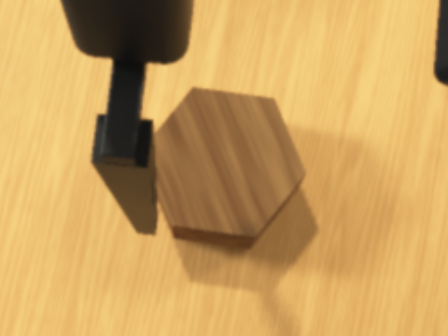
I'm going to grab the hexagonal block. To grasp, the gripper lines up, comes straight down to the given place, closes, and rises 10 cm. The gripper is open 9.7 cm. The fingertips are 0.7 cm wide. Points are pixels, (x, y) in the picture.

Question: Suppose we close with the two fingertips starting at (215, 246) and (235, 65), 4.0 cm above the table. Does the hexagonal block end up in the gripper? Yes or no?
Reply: No
